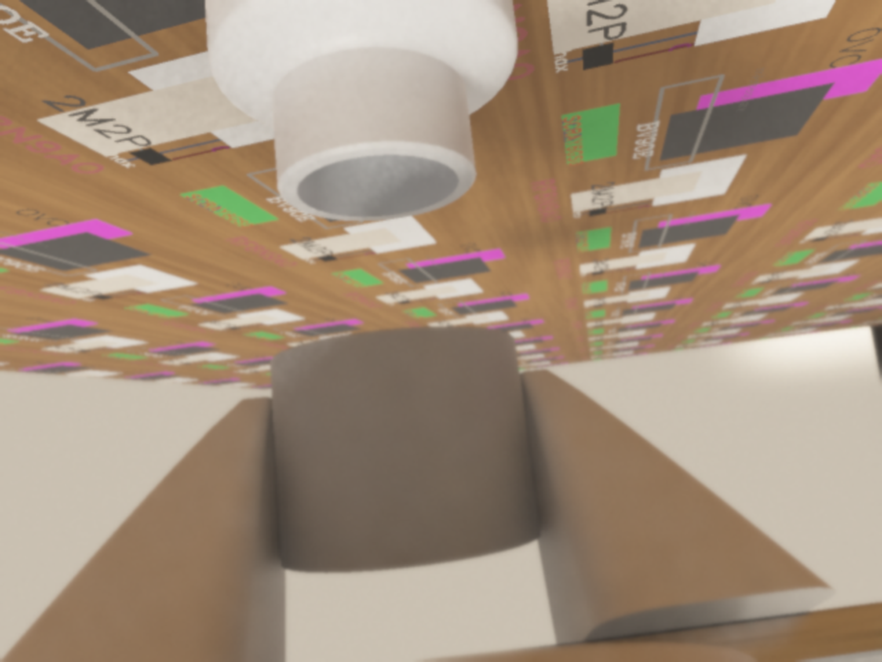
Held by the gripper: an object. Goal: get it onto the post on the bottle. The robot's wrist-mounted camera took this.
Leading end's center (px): (394, 352)
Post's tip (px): (378, 189)
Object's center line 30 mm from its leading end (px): (411, 537)
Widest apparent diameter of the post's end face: 190 px
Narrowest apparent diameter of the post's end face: 72 px
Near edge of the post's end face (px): (375, 148)
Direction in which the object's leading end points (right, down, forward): [-0.11, -0.98, 0.19]
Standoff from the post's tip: 29.4 mm
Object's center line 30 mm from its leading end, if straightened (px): (411, 536)
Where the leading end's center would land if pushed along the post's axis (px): (378, 186)

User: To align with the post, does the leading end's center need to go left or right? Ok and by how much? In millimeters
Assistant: Left, 0.1 mm

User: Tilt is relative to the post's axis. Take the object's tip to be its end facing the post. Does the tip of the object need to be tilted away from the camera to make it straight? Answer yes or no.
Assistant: no

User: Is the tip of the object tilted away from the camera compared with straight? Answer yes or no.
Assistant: yes

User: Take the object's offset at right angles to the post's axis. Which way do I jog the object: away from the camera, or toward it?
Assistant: away

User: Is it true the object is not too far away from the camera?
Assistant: Yes
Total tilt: 2°
